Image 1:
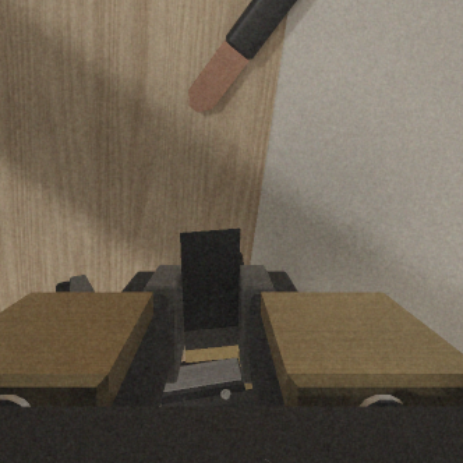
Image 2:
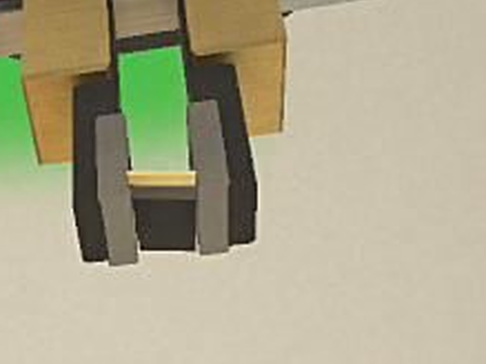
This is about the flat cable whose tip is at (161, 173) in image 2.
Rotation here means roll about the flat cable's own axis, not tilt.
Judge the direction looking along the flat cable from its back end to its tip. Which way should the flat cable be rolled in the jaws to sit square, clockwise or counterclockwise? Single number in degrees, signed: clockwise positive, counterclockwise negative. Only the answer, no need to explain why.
9
